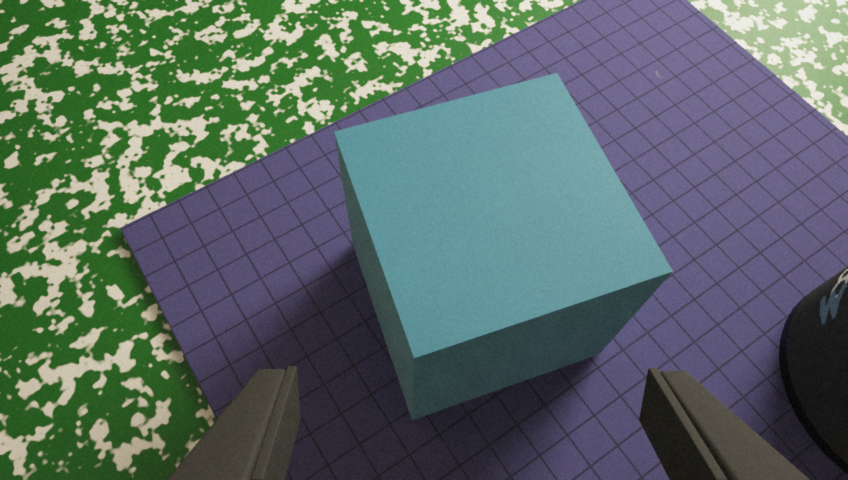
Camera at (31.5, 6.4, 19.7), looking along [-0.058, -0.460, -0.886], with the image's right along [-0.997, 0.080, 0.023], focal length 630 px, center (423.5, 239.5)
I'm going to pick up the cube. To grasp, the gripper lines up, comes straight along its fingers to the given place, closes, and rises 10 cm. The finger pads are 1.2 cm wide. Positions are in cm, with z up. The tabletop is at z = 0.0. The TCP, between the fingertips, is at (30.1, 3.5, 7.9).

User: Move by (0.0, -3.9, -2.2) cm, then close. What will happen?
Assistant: A finger hits the cube on the way in.

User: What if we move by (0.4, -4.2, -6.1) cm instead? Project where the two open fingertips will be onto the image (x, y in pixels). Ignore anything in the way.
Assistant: (317, 306) and (530, 308)

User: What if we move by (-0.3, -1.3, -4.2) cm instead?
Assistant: (337, 382) and (588, 383)
